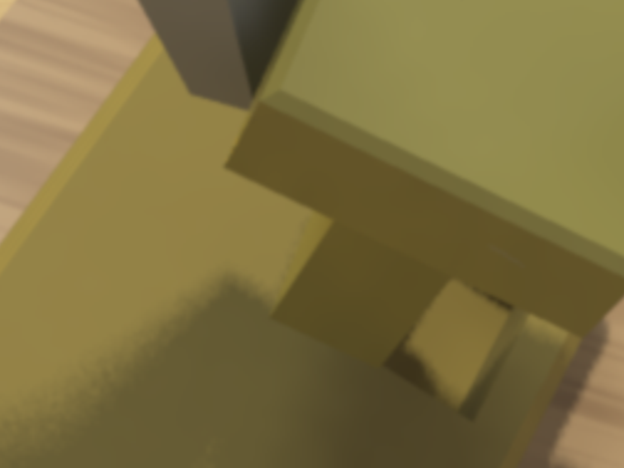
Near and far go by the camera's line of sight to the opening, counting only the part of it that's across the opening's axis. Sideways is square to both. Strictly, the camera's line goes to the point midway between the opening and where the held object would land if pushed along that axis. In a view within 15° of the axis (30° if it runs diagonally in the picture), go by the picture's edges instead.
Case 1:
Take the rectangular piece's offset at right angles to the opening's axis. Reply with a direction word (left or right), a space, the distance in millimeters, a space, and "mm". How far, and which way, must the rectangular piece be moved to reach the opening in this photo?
right 10.6 mm

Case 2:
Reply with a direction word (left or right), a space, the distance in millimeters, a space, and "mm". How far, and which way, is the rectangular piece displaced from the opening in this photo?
left 10.6 mm

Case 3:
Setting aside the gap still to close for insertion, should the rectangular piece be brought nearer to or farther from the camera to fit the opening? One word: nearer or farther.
farther

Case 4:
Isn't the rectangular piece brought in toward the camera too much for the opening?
Yes

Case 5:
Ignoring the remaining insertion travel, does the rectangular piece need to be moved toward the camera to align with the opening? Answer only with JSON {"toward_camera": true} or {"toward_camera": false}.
{"toward_camera": false}

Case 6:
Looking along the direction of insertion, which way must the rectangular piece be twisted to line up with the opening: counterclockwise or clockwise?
clockwise

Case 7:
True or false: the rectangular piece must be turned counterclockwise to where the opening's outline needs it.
False
